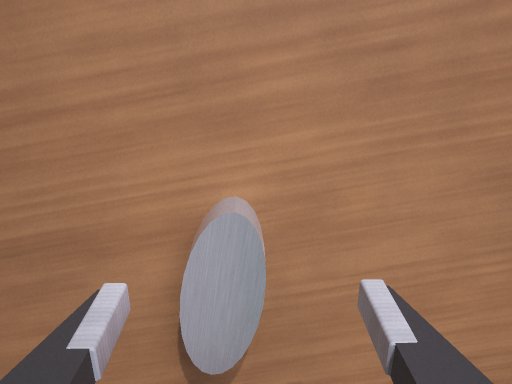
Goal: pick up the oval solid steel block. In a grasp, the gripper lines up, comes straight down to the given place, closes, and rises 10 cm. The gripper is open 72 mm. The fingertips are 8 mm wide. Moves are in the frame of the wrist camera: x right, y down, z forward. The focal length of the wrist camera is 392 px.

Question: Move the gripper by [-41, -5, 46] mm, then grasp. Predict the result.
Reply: A finger hits the oval solid steel block on the way in.
